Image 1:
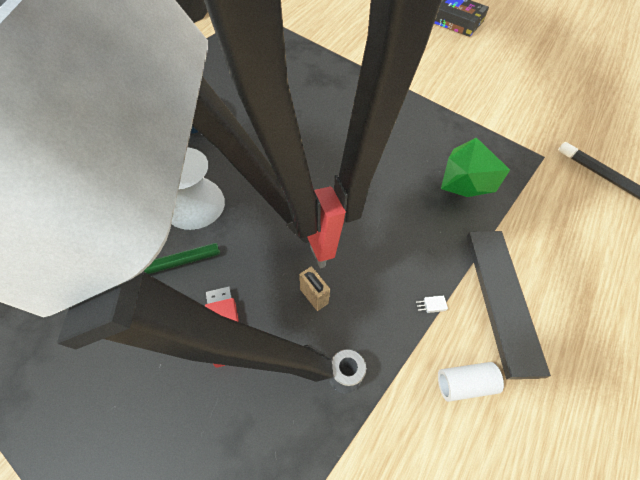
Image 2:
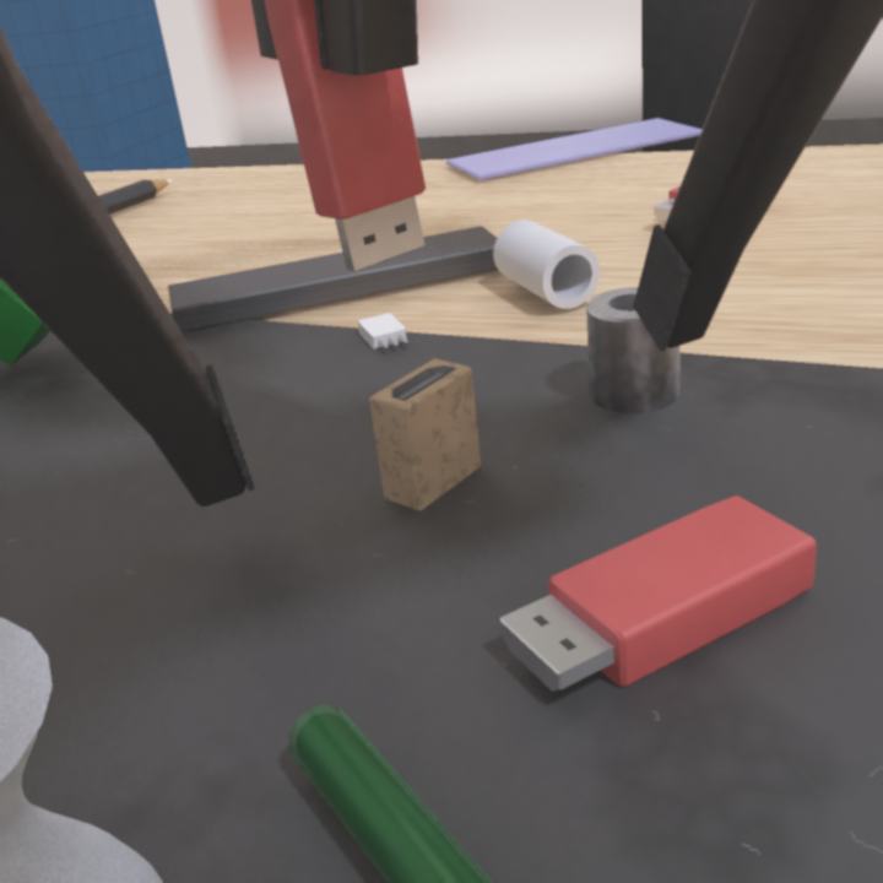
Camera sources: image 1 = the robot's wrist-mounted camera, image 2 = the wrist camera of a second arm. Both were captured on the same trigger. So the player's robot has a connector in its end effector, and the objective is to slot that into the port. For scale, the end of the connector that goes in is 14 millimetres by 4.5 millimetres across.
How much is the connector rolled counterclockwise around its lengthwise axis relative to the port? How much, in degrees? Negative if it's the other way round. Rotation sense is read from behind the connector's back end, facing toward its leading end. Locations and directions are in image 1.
-15
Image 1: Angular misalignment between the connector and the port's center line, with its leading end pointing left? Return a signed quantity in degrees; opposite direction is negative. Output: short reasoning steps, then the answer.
Leading end at [318, 256]
30 mm back along its center line: [325, 221]
If it were straight, that would be at [320, 225]
The difference has a component of 4.9 px right
At about 2.15 px/mm, that's 4.9 / 2.15 = 2.3 mm
Its back end leans asin(2.3 / 30) = 4° that way, so its leading end points left
=> 4
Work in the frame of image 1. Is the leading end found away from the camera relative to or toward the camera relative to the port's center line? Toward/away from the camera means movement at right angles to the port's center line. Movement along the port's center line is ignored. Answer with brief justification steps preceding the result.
Image 1: leading end at [318, 256], port at [314, 281]
Image 2: leading end at [383, 258], port at [421, 381]
Let g be the gap along the axis, d the offset away from image 1's camera, and s the offset to the right in image 1
s ≈ 1.7 mm
In image 1 it looks 12.9 mm out along the axis: 0.44 g + 0.9 d - 0.01 s = 12.9
In image 2 it looks 21.1 mm out along the axis: 0.91 g - 0.06 d + 0.41 s = 21.1
Solving: g = 22.6 mm, d = 3.3 mm
=> away
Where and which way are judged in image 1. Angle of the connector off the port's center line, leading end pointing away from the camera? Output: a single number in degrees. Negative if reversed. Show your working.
Leading end at [318, 256]
30 mm back along its center line: [325, 221]
If it were straight, that would be at [320, 225]
The difference has a component of 3.8 px away from the camera
At about 1.77 px/mm, that's 3.8 / 1.77 = 2.1 mm
Its back end leans asin(2.1 / 30) = 4° that way, so its leading end points toward the camera
=> -4
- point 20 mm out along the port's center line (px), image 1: [315, 264]
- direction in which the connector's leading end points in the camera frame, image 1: [-0.11, 0.59, 0.80]
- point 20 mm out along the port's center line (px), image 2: [407, 272]
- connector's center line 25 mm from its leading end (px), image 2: [349, 102]
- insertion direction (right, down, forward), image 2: [0.11, 0.87, 0.48]
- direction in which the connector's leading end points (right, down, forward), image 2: [0.19, 0.89, 0.42]
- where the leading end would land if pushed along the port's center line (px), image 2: [400, 381]
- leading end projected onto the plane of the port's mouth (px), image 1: [317, 276]
